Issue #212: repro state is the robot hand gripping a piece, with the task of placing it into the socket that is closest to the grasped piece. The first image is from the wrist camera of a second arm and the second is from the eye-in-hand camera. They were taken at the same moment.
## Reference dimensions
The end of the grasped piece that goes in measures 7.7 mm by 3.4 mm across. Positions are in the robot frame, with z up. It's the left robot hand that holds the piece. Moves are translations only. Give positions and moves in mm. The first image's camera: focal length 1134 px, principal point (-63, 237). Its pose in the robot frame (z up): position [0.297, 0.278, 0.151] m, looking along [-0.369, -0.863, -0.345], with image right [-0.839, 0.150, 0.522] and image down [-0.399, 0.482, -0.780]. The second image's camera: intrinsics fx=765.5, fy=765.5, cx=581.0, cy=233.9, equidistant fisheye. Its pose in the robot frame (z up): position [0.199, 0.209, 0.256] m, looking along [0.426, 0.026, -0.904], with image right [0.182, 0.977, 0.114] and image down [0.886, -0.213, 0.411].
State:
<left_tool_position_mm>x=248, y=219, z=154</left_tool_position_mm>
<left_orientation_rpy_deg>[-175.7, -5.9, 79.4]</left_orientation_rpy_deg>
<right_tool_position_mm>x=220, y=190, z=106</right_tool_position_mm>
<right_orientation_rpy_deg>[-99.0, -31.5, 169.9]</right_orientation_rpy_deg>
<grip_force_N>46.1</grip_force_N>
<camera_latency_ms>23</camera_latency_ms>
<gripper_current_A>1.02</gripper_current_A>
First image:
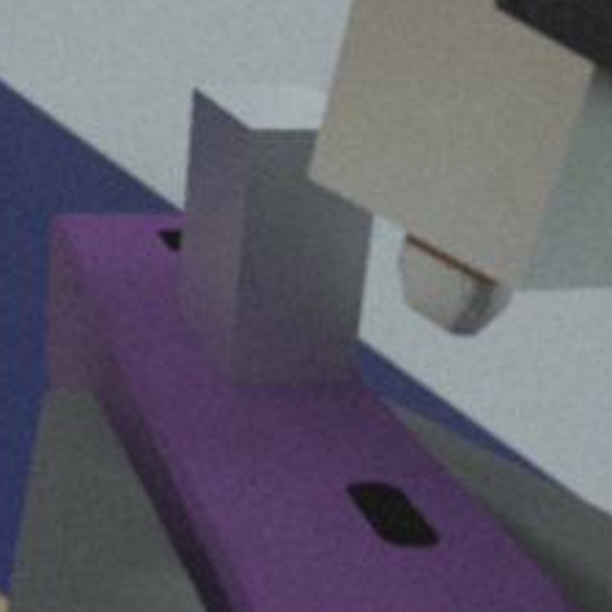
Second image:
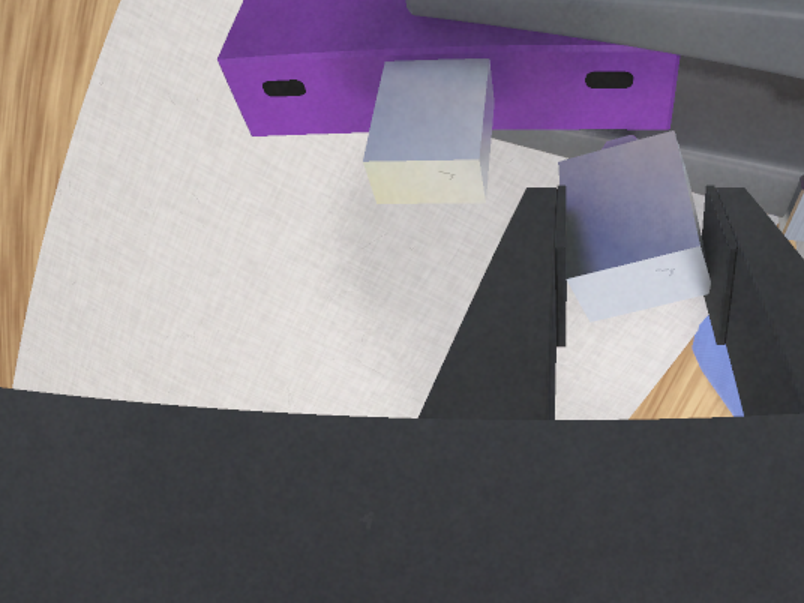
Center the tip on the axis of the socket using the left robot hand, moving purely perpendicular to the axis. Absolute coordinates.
x=248, y=218, z=154
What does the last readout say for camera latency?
23 ms
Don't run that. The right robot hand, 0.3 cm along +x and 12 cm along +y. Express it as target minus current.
x=3, y=120, z=0
